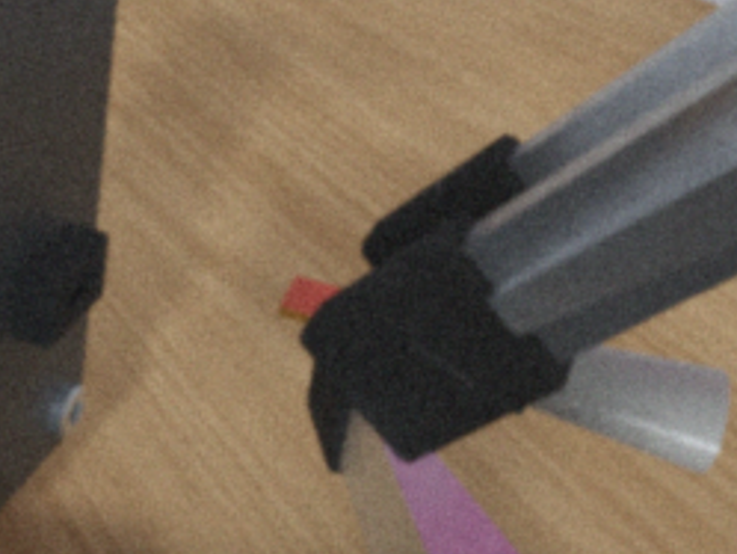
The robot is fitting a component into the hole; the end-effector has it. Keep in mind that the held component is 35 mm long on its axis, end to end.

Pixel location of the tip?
(285, 297)
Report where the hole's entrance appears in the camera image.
(81, 290)
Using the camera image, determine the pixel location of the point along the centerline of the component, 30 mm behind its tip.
(649, 402)
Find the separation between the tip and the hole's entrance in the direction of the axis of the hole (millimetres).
19.0 mm
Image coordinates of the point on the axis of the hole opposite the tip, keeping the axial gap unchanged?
(270, 350)
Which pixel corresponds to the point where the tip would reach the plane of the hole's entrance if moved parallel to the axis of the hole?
(93, 240)
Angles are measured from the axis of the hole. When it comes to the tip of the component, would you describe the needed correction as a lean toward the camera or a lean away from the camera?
Away
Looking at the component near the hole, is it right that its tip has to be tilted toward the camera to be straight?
No
